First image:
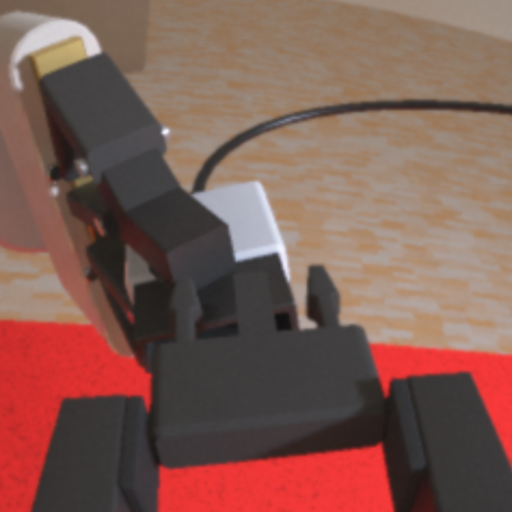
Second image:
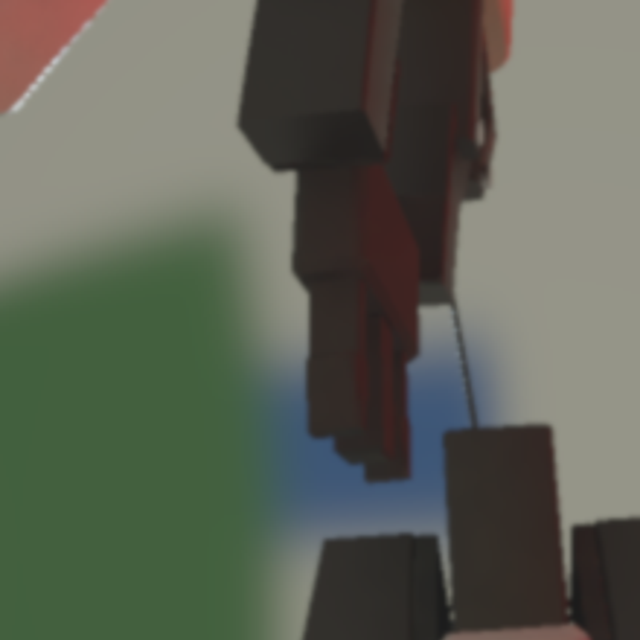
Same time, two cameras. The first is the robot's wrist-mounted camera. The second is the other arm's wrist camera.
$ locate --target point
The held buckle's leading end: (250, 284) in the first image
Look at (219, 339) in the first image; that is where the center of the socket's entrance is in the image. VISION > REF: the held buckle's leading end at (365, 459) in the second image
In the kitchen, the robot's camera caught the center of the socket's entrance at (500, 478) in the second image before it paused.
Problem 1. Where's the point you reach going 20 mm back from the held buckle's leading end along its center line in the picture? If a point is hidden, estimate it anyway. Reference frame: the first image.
(261, 363)

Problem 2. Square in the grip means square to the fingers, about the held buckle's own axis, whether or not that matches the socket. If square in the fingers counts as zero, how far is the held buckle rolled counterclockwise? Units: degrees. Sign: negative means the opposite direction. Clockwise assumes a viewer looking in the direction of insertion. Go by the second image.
0

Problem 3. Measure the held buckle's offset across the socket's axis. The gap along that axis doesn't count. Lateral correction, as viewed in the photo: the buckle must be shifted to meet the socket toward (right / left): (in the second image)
Right

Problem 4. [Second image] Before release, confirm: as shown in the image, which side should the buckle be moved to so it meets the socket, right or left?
Right

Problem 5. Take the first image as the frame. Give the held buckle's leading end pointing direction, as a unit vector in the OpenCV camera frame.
[-0.12, -0.71, 0.70]

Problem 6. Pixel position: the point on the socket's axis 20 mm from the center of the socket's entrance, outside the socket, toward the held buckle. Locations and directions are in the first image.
(232, 413)

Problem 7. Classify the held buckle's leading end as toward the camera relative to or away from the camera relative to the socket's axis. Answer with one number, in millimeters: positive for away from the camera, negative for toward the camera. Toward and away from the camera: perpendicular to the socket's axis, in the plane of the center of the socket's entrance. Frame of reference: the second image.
+9.4

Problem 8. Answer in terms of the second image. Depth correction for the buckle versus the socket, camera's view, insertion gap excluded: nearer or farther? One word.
nearer

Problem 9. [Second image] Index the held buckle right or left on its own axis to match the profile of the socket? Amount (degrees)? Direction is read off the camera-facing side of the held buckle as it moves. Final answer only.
Right, 5 degrees

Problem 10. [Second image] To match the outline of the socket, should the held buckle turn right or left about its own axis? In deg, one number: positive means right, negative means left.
+5

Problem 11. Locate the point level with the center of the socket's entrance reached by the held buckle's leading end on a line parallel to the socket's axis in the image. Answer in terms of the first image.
(245, 265)

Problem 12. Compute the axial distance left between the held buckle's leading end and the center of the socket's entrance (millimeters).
6.1 mm

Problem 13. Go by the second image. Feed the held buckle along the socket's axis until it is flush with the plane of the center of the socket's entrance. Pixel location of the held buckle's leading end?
(366, 509)

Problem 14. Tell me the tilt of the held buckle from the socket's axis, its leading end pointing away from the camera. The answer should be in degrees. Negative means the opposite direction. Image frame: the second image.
+4

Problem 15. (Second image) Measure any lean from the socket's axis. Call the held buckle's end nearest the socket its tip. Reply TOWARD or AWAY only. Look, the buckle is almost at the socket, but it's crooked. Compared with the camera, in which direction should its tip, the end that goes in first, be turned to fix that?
TOWARD

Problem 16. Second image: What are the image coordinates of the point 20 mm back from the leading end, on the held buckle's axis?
(363, 303)

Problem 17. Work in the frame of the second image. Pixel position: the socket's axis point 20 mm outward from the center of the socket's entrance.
(490, 311)
